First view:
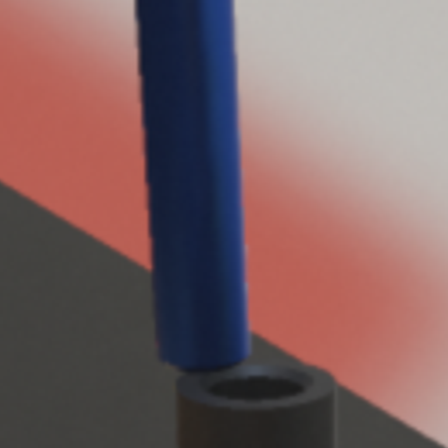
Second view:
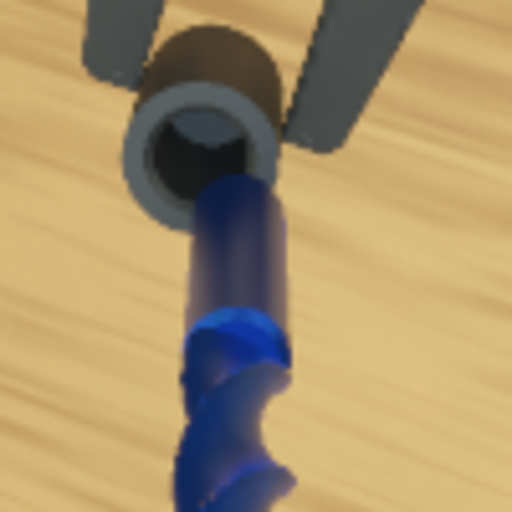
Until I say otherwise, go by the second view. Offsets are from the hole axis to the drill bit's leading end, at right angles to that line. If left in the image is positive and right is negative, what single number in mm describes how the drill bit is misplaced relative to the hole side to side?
-4.8 mm
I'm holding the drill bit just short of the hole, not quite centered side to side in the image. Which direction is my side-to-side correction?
Leftward.
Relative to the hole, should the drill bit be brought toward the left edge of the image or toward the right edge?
It should be brought toward the left edge.
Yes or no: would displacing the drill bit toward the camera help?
Yes
